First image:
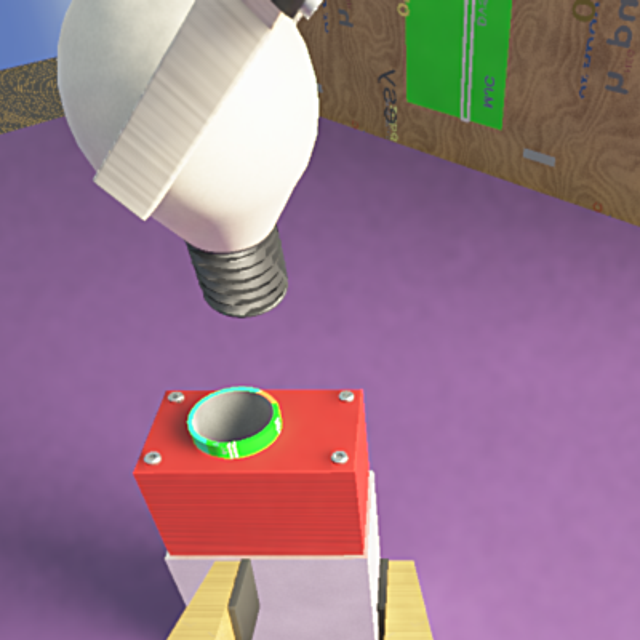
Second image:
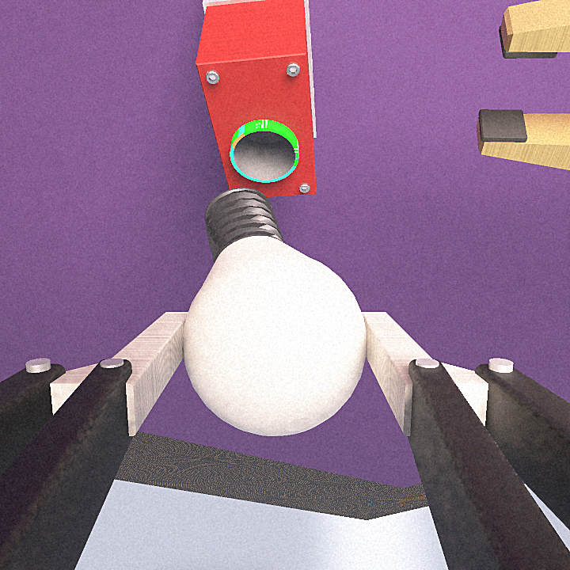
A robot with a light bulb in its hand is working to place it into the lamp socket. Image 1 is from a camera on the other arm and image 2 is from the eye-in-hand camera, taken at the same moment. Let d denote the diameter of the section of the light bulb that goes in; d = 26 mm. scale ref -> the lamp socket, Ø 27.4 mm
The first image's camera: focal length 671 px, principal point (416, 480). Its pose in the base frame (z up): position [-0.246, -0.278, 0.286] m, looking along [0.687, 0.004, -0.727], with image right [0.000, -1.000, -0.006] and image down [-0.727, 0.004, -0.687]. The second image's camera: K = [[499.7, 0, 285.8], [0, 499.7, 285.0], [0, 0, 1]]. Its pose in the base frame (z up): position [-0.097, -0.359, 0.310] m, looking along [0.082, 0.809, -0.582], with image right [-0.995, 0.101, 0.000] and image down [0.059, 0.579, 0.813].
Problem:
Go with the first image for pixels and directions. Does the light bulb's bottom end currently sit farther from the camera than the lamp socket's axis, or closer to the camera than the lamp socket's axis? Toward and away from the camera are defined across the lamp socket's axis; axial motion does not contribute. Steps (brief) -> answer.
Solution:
The first image: leading end at (246, 288), lamp socket at (233, 415)
The second image: leading end at (237, 212), lamp socket at (264, 156)
Let g be the gap along the axis, d the offset away from the first image's camera, and s the offset to the right in the first image
s ≈ 13.2 mm
In the first image it looks 36.1 mm out along the axis: 0.77 g + 0.63 d - 0.02 s = 36.1
In the second image it looks -9.1 mm across the axis (right is positive): -0.89 d - 0.46 s = -9.1
Solving: g = 44.4 mm, d = 3.4 mm
Answer: farther
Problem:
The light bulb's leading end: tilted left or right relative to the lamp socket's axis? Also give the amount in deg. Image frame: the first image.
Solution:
right, 3°
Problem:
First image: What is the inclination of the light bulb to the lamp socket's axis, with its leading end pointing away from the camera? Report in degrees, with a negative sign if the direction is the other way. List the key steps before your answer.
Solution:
If it were straight, the light bulb would be seen about 60° from end-on
It's seen about 46° from end-on
Its tail end leans 60 - 46 = 14° closer to the camera, so its leading end points farther from the camera
Answer: 14
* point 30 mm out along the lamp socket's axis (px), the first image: (214, 342)
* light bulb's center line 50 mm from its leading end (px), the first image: (204, 133)
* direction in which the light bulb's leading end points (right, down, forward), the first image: [-0.02, 0.48, 0.88]
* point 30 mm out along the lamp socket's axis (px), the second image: (262, 205)
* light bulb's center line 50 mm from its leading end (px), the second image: (268, 319)
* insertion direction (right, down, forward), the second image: [0.00, -0.81, 0.58]
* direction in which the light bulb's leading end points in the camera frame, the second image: [-0.25, -0.75, 0.61]
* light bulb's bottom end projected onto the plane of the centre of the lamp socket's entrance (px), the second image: (243, 136)
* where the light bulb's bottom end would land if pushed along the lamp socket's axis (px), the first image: (270, 401)
